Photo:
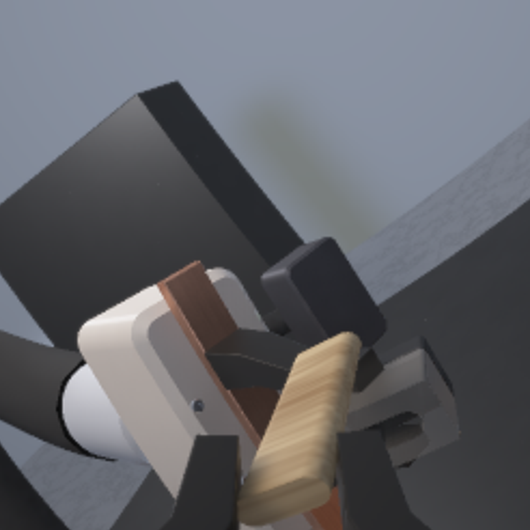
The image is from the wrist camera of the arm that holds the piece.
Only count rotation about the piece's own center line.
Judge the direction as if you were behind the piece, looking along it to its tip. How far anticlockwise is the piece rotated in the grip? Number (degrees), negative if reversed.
+30.0

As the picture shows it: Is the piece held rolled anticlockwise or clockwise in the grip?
anticlockwise

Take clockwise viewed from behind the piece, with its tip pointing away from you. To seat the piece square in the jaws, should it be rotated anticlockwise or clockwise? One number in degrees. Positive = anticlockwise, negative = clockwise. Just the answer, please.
-30.0
